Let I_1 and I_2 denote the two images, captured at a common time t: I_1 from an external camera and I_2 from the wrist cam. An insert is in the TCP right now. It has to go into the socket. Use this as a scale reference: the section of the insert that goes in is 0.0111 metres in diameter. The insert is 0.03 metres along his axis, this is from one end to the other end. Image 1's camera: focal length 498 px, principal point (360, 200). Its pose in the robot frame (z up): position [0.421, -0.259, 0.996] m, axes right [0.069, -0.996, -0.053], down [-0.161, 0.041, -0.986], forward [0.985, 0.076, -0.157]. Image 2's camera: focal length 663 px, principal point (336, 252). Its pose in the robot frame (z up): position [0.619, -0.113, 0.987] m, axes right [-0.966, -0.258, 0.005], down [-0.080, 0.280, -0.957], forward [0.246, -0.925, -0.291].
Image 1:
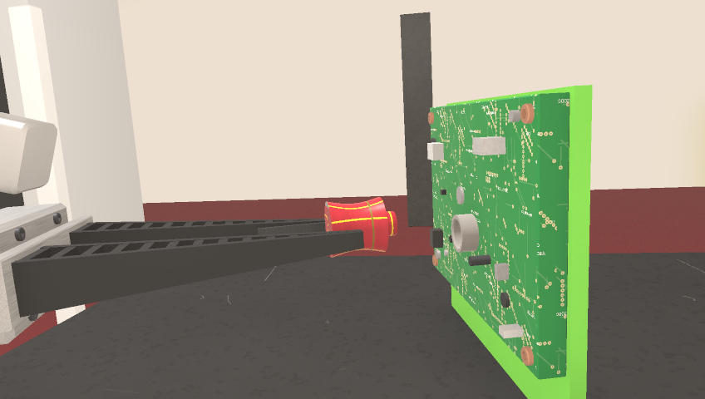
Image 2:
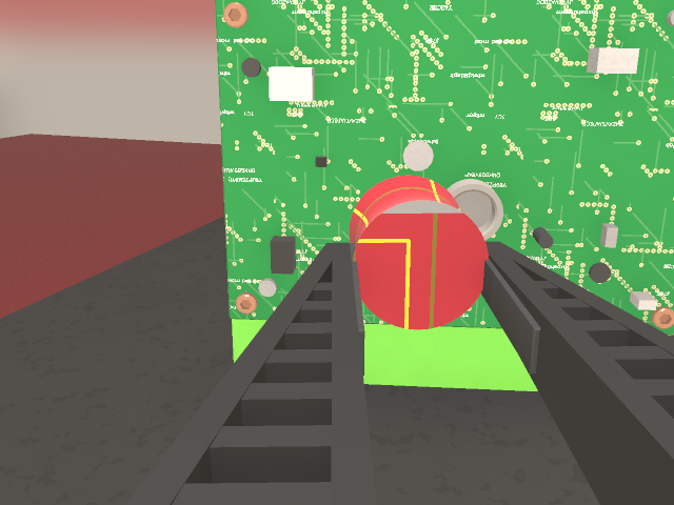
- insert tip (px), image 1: (394, 223)
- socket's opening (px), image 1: (456, 233)
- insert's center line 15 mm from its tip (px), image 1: (361, 226)
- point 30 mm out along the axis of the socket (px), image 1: (386, 239)
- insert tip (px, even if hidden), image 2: (403, 225)
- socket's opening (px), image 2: (472, 214)
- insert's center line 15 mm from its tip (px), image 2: (411, 243)
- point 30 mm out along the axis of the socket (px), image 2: (488, 247)
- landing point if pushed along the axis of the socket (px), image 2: (402, 202)
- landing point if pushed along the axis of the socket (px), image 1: (444, 219)
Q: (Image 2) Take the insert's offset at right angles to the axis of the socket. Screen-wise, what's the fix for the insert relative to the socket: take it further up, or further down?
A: Take it further down on the screen.
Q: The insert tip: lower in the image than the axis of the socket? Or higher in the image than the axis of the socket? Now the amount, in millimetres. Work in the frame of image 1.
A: 7 mm higher
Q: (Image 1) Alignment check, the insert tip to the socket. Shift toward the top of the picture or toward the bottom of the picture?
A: down
